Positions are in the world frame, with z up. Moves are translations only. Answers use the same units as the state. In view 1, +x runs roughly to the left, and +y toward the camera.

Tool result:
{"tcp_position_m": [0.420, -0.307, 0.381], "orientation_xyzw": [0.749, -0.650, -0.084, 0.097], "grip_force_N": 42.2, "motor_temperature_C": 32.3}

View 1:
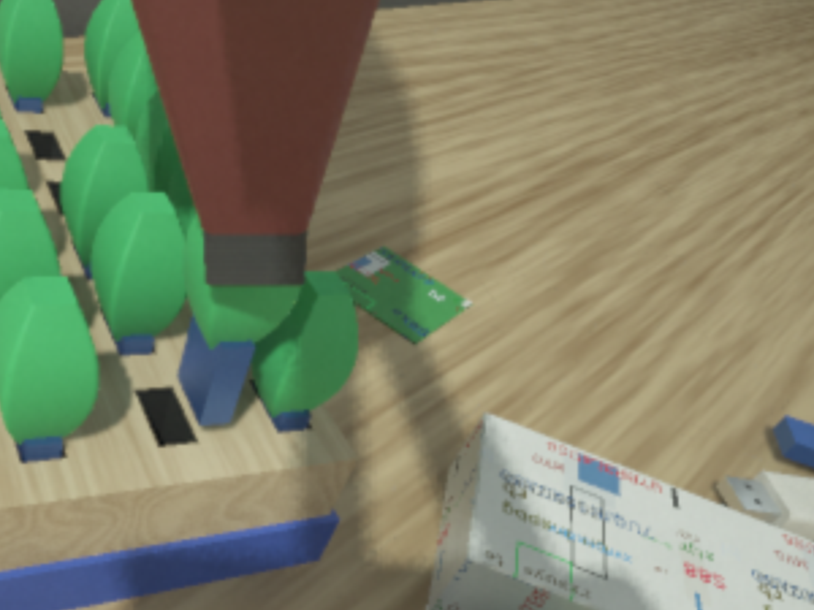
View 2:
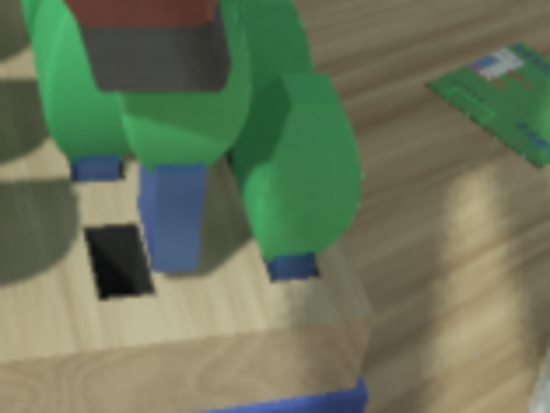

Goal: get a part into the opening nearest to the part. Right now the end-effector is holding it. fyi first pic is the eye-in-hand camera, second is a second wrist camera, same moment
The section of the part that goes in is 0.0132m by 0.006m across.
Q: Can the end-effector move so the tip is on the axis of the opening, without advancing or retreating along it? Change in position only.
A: [0.006, 0.003, 0.000]
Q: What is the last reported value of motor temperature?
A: 32.3 C
